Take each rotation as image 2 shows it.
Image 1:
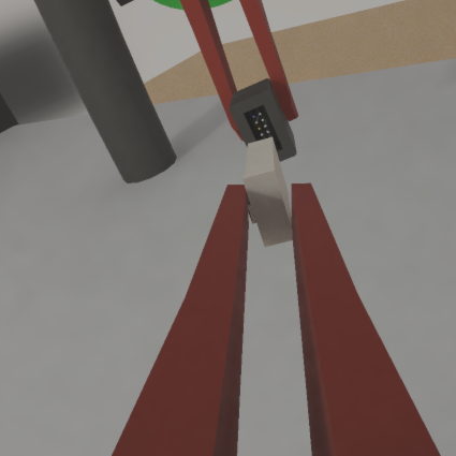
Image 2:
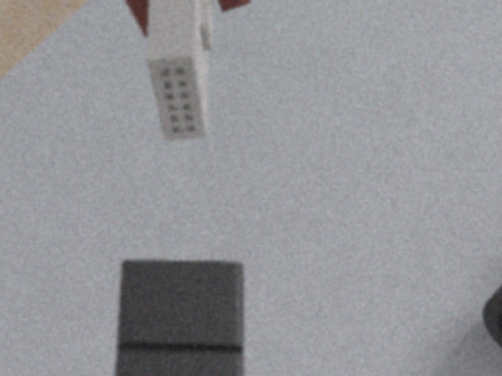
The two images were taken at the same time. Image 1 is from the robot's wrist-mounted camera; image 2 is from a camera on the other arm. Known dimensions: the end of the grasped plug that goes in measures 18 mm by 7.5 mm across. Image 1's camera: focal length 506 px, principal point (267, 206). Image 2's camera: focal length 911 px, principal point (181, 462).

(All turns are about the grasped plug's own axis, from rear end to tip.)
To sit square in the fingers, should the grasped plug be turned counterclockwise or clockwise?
Counterclockwise
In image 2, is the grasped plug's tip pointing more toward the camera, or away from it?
Toward
